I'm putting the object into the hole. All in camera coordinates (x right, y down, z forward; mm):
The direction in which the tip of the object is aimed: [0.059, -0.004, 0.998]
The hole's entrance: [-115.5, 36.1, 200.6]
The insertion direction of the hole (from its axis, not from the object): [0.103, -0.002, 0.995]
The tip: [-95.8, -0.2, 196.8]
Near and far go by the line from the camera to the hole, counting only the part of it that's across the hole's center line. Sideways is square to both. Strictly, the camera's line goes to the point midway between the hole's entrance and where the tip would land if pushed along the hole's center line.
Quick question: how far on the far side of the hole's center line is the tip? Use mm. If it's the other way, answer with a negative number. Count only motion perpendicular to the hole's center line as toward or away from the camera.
-25.0
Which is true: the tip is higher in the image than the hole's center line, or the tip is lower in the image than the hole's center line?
Higher
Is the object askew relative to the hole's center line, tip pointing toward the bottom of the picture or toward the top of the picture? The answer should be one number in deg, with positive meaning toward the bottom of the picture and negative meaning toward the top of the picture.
0
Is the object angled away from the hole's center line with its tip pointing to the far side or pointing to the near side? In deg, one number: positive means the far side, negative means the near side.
3
